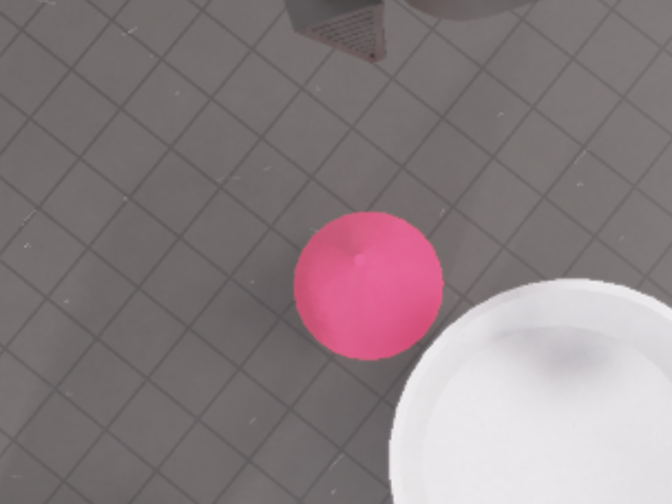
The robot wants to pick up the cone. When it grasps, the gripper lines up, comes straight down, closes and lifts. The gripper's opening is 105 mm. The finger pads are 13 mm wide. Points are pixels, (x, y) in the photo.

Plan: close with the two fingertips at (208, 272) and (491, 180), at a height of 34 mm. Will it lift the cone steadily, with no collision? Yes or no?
No
